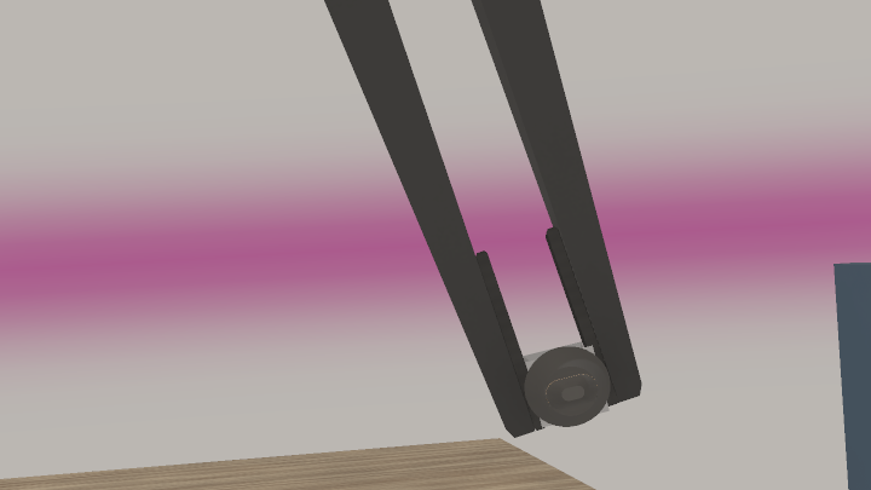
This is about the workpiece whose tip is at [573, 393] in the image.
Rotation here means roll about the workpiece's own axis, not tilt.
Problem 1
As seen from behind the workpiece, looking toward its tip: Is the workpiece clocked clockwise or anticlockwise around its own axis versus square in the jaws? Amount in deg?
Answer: 5° anticlockwise
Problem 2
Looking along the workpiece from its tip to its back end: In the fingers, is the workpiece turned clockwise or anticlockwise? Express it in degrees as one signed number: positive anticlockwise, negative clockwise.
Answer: -5
